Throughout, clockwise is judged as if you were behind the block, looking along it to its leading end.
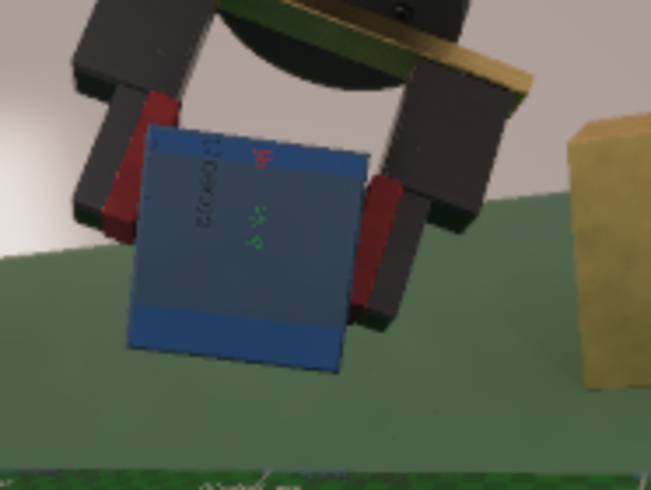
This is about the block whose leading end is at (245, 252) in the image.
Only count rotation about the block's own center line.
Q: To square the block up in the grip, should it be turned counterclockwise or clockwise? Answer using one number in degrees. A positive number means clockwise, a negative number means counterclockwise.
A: -13
